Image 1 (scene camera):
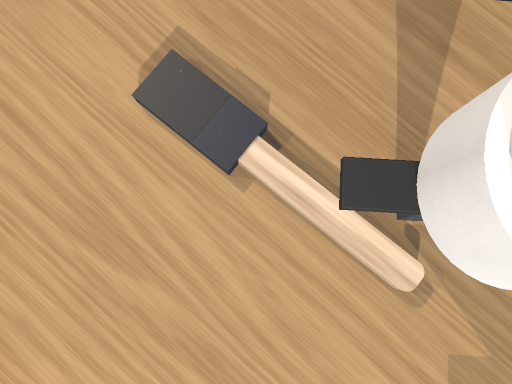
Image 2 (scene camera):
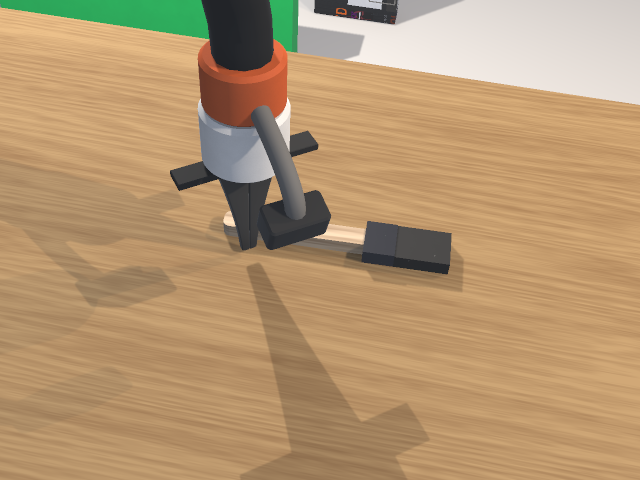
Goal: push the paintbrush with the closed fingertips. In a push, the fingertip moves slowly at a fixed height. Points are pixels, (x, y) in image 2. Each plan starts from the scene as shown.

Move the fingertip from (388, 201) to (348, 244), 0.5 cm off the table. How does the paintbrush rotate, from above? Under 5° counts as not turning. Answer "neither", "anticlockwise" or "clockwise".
neither

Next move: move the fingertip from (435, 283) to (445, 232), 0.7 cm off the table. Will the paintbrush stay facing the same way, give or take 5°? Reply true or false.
false

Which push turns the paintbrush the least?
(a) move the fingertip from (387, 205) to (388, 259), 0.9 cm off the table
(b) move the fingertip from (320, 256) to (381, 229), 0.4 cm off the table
(b)

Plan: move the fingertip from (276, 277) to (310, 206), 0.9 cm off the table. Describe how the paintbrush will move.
It slides, and turns clockwise by about 25° (seen from above).

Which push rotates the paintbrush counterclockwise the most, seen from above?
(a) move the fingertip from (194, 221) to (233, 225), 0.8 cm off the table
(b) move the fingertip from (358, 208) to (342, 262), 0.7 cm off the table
(b)
